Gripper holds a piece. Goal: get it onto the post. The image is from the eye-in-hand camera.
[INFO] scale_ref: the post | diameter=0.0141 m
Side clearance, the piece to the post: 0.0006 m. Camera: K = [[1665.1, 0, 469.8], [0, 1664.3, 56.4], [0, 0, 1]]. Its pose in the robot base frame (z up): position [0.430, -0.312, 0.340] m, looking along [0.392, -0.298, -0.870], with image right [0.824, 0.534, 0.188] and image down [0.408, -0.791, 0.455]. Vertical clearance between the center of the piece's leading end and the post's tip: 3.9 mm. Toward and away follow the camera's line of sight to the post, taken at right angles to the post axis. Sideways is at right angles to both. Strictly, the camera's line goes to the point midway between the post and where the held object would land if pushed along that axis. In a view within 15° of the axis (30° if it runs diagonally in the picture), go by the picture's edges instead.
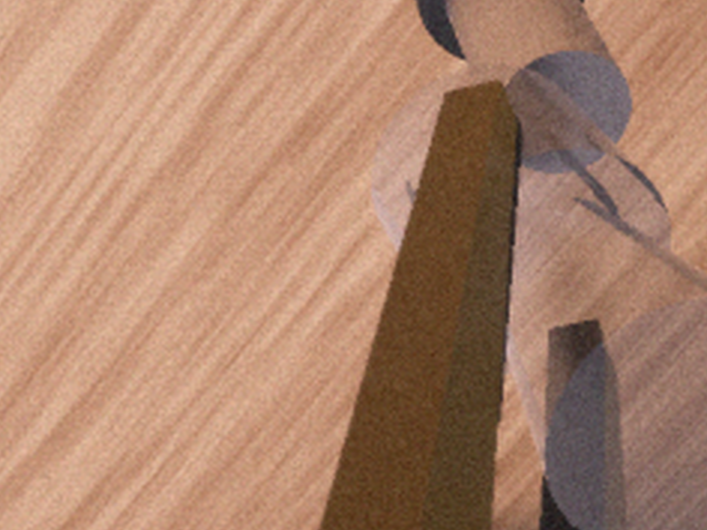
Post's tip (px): (563, 113)
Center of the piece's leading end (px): (479, 167)
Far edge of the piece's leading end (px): (519, 253)
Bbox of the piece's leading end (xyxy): [371, 61, 584, 268]
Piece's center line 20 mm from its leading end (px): (553, 262)
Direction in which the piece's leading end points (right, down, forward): [-0.32, -0.36, 0.88]
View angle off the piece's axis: 32°
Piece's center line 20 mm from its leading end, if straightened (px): (524, 284)
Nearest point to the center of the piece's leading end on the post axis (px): (573, 132)
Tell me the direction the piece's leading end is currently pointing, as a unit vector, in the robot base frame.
[-0.06, -0.15, -0.99]
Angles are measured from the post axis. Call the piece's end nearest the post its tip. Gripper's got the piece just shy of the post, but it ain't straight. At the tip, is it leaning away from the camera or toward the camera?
Away
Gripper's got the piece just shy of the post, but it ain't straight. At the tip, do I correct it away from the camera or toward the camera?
Toward
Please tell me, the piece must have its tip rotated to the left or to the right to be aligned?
To the right.
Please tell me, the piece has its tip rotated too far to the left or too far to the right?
Too far to the left.
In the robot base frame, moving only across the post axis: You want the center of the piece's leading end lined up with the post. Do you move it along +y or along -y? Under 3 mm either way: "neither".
+y
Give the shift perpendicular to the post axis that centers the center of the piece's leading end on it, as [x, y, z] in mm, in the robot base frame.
[6.2, 7.5, 0.0]
